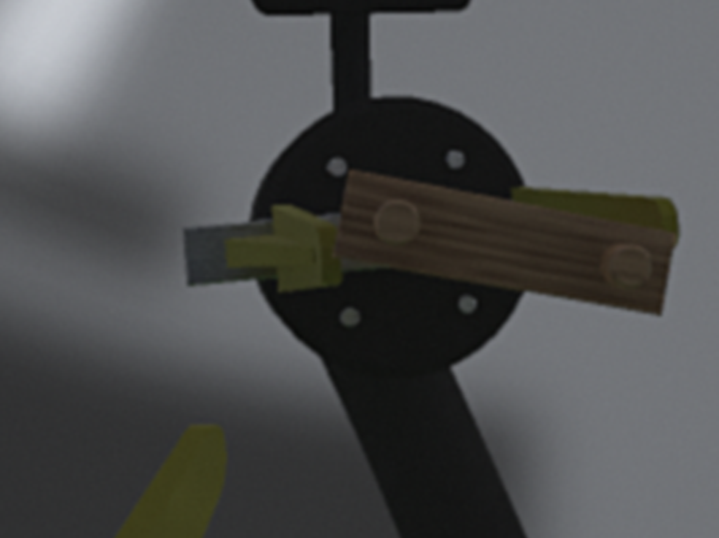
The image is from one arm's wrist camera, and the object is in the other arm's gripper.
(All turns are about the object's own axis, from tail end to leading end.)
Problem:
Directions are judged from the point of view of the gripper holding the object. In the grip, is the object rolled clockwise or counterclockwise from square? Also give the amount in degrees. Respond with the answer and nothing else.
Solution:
counterclockwise, 16 deg
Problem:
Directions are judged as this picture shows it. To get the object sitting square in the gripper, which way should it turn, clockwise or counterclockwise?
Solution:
counterclockwise
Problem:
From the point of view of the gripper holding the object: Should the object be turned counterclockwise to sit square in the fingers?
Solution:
no
